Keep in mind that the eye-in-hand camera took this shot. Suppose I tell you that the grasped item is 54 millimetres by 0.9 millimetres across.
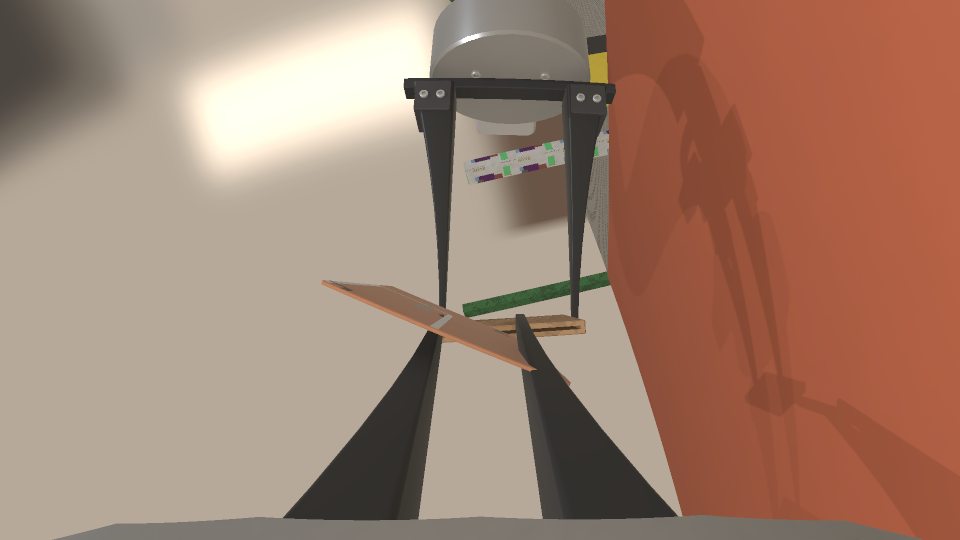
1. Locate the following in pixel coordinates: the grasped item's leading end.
(460, 315)
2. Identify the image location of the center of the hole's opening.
(507, 332)
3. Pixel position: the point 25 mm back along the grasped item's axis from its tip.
(457, 319)
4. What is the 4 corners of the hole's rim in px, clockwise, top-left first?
(436, 334), (577, 325), (578, 329), (436, 337)
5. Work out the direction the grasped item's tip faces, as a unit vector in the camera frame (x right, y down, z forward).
[0.00, 0.04, 1.00]
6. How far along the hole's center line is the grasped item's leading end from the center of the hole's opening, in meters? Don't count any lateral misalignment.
Can't tell exactly from nearly end-on: about 0.0000 to 0.0140 m. A side view would settle it.
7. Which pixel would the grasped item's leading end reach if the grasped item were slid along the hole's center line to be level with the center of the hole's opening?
(460, 315)
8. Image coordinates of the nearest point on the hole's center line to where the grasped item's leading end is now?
(508, 332)
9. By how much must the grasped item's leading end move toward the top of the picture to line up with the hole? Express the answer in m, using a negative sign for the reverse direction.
-0.0062
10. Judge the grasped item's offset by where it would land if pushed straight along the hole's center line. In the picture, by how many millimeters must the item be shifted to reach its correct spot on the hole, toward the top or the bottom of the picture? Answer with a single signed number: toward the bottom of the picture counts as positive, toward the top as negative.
+6.2 mm
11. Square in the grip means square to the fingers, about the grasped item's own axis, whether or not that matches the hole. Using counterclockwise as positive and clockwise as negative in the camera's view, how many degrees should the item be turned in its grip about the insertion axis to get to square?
+22.5°
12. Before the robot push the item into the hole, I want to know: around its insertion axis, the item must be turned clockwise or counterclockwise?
Counterclockwise
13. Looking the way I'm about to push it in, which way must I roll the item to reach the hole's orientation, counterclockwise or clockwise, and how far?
Counterclockwise, 25.6°.
